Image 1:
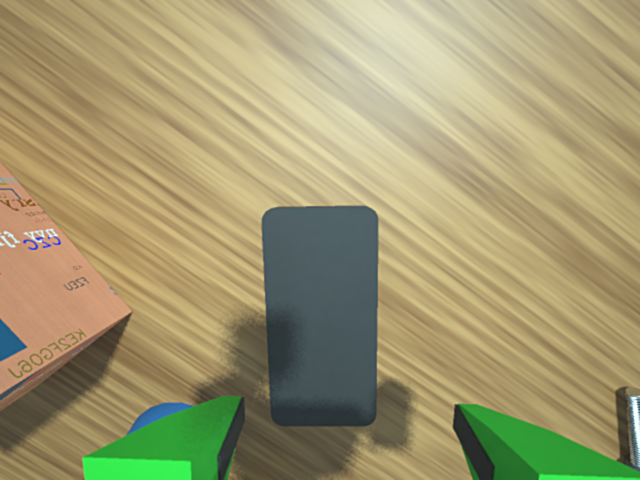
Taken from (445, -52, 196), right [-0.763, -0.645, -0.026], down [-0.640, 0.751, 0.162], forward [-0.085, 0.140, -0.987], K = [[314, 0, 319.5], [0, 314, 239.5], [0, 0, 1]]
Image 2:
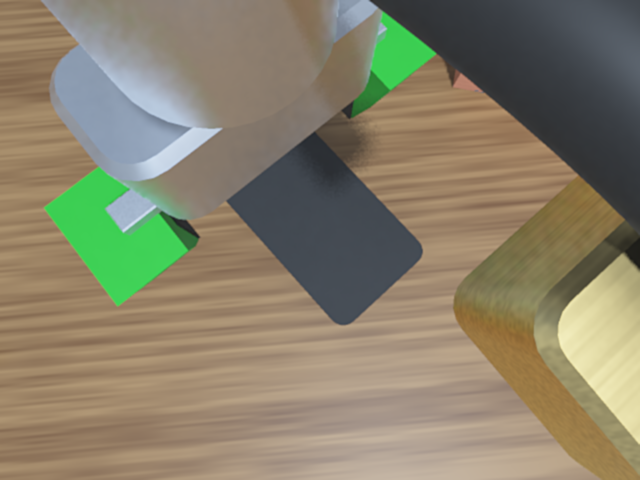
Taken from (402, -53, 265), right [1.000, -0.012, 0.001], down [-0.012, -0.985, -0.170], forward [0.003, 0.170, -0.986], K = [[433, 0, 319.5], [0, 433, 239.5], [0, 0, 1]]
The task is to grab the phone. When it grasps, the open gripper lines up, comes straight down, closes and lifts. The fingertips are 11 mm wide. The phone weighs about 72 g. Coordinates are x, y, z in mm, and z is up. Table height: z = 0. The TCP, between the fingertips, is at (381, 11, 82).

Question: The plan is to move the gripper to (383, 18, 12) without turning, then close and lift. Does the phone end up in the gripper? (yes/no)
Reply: no
